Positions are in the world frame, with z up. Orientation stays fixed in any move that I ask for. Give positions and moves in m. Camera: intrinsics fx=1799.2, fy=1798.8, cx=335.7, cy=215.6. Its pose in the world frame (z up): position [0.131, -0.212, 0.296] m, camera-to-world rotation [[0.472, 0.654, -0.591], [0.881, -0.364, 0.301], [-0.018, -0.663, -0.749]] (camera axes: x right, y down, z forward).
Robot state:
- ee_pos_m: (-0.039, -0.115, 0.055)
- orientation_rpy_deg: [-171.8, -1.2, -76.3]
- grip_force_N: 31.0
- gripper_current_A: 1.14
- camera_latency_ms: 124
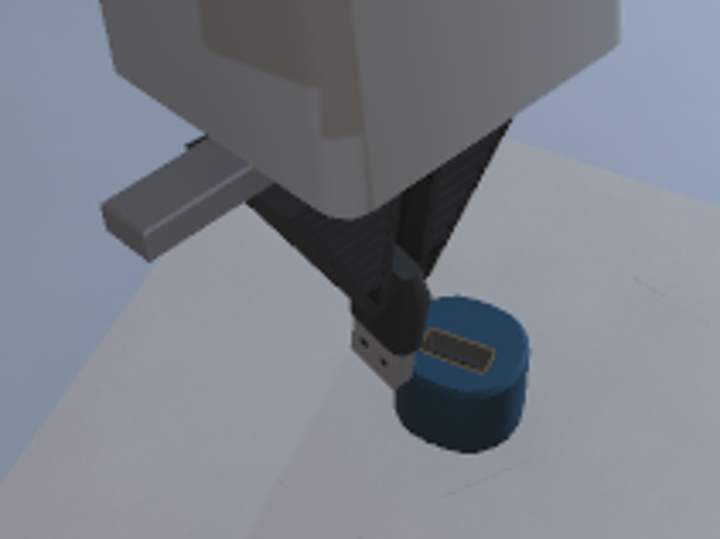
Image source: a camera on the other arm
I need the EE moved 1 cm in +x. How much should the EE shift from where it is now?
(0.010, 0.000, 0.000)
